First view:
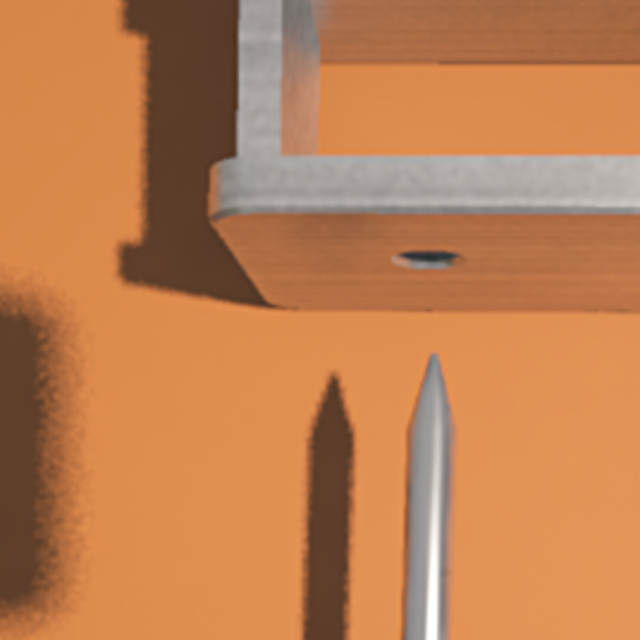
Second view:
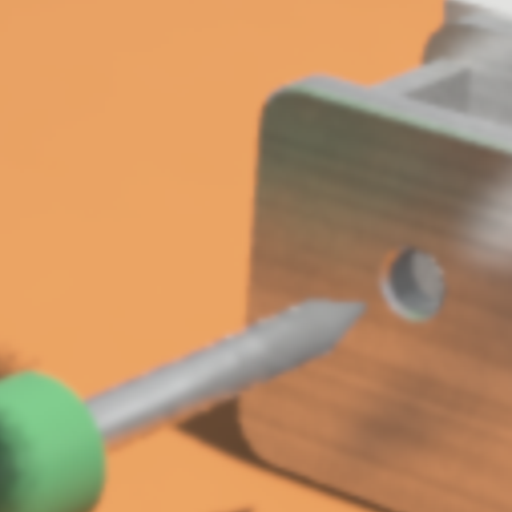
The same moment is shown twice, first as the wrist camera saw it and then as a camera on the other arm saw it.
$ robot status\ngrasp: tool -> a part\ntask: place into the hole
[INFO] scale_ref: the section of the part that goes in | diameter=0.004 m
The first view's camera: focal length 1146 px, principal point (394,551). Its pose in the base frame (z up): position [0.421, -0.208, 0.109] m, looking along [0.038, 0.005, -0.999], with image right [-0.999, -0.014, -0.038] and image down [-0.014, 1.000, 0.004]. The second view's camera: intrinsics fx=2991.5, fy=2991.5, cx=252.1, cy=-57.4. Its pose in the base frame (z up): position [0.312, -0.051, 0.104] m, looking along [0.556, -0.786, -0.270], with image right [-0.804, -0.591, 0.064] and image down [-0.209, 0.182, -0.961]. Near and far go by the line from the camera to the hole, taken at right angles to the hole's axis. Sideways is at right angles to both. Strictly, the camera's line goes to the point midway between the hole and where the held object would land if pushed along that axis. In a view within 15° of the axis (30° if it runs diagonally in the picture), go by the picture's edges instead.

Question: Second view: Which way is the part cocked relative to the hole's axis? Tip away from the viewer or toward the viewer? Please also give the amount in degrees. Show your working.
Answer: If it were straight, the part would be seen about 39° from end-on
It's seen about 39° from end-on
Its tail end leans 39 - 39 = 0°
Answer: 0 degrees

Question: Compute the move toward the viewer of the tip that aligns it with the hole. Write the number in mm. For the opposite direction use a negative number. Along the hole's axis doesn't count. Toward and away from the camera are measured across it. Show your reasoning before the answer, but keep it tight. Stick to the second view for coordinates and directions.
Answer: The second view: tip at (363,306), hole at (412,283)
The first view: tip at (434,353), hole at (428,260)
Let g be the gap along the axis, d the offset away from the second view's camera, and s the offset downward in the second view
s ≈ -0.1 mm
In the second view it looks 4.0 mm out along the axis: 0.61 g + 0.79 d = 4.0
In the first view it looks 7.1 mm out along the axis: 0.97 g + 0.15 d + 0.19 s = 7.1
Solving: g = 7.4 mm, d = -0.7 mm
Answer: -0.7
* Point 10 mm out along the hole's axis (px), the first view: (426,388)
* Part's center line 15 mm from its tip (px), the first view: (428,546)
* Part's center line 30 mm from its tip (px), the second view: (100,424)
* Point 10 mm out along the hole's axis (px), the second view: (336,320)
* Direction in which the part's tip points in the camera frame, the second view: [0.60, -0.16, 0.78]
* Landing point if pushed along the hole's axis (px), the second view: (418,278)
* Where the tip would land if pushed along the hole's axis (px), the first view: (435,258)
